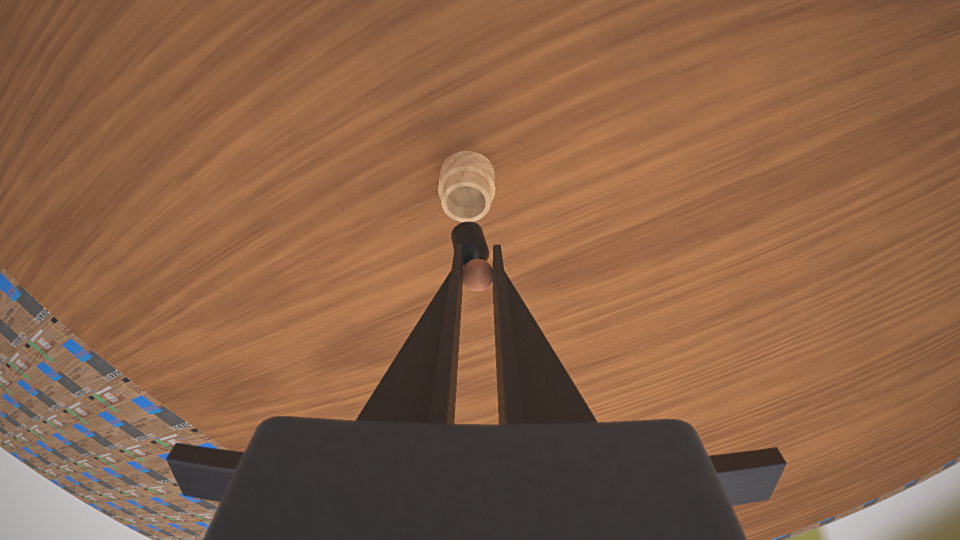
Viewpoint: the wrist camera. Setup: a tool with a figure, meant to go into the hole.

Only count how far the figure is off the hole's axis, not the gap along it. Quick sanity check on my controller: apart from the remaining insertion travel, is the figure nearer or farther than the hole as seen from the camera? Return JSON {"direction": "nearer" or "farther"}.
{"direction": "farther"}
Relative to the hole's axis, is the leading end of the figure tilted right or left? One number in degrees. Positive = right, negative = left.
-11
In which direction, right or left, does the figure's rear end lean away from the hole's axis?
Right
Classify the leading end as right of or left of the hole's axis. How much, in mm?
1 mm right
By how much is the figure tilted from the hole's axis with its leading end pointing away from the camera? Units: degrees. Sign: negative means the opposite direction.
+1
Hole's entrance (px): (466, 202)
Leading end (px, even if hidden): (466, 233)
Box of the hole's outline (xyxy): [446, 186, 485, 218]
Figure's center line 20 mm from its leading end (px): (475, 266)
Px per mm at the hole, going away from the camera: 2.0
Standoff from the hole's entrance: 12 mm
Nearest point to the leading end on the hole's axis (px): (465, 220)
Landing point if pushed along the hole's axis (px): (467, 216)
